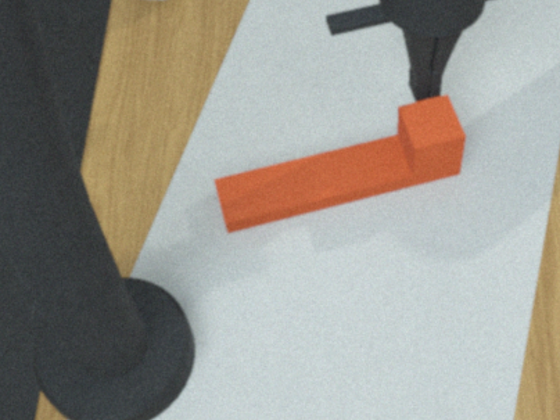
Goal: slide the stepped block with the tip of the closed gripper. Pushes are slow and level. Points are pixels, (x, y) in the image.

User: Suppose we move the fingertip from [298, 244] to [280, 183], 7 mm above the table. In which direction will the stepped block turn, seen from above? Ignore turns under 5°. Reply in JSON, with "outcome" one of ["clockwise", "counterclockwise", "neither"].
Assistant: {"outcome": "clockwise"}
